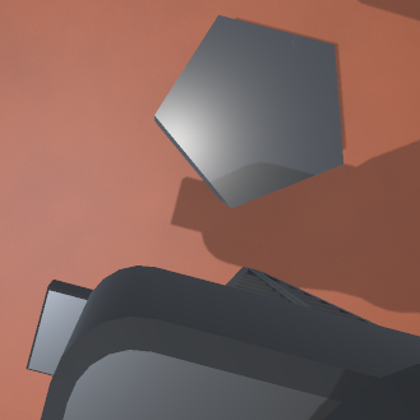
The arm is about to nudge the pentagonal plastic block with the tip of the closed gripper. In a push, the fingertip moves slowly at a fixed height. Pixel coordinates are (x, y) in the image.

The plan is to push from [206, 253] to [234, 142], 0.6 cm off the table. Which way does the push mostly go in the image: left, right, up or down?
up

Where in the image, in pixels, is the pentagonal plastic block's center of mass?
[247, 112]

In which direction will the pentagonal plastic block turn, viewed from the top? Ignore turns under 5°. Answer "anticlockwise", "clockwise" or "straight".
straight
